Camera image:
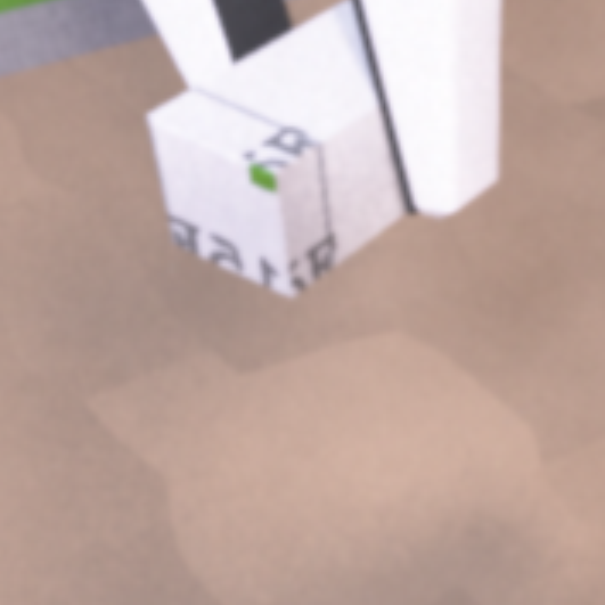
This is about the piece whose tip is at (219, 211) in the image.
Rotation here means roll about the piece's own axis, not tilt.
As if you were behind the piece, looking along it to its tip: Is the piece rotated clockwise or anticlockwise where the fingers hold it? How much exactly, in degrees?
Anticlockwise, 13.5°

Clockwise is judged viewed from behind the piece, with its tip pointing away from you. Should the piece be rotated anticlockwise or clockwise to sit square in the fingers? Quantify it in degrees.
Clockwise, 13.5°

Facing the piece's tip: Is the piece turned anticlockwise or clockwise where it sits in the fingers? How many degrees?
Clockwise, 13.5°
